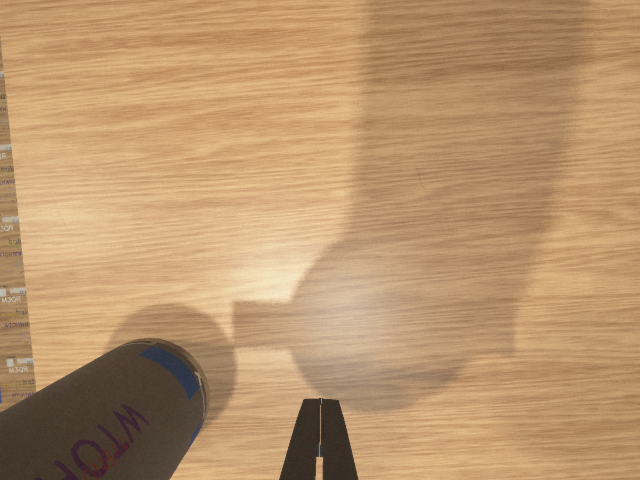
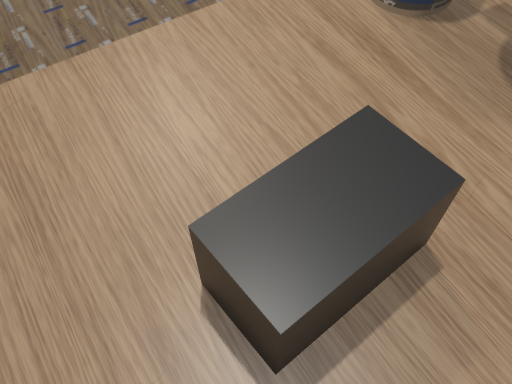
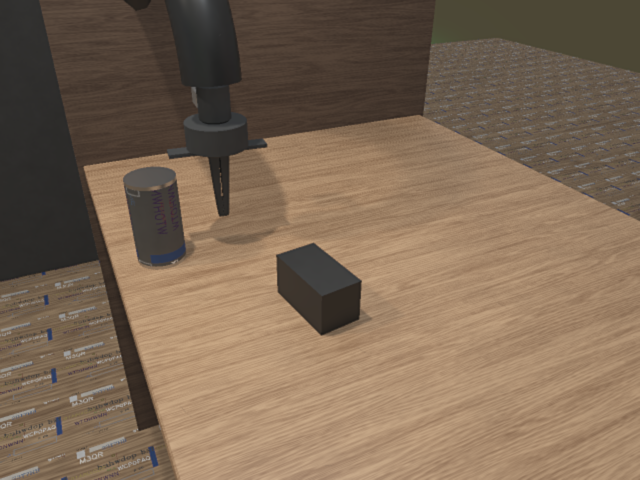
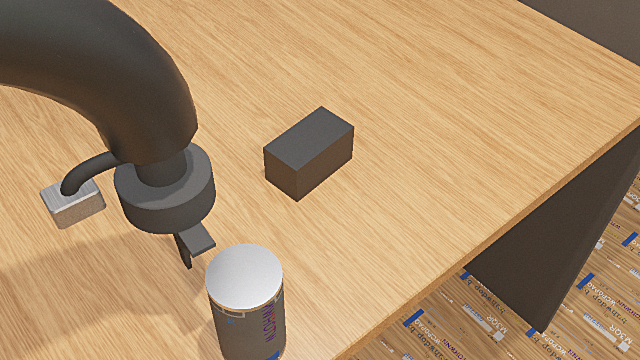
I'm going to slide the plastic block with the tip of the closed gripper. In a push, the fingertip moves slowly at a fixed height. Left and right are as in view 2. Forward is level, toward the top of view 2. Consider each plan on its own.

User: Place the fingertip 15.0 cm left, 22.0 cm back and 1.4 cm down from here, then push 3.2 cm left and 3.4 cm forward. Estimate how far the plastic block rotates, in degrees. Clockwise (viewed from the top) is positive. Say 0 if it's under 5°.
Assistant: 26

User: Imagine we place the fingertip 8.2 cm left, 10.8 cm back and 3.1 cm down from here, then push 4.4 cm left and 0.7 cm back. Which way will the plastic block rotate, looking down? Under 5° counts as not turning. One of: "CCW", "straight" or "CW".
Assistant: CCW

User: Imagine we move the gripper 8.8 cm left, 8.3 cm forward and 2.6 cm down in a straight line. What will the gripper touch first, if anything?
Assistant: The can
